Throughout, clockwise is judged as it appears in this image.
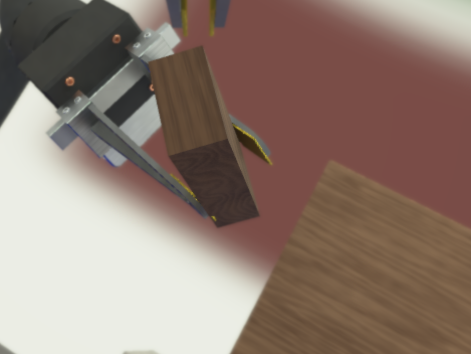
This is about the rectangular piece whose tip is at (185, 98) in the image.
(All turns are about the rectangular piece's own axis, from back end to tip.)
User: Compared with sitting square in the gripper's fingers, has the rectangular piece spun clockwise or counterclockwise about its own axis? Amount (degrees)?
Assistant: clockwise, 31 deg
